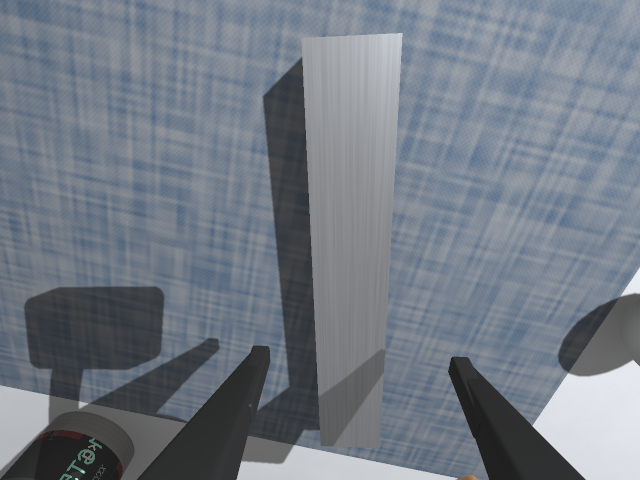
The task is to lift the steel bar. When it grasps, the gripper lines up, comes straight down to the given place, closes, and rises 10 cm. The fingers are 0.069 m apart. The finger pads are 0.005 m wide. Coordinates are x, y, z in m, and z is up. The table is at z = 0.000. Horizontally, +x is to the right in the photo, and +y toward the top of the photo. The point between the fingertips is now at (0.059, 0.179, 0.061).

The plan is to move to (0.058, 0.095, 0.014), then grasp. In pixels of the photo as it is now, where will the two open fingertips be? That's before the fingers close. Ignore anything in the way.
(291, 408) and (404, 415)

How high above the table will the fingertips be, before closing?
0.014 m

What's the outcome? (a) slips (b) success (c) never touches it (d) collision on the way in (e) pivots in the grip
e

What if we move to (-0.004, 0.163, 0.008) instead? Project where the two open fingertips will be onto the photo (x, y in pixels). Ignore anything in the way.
(180, 305) and (301, 311)

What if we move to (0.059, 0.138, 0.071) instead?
(271, 448) and (441, 460)

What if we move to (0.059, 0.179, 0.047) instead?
(276, 331) and (439, 339)
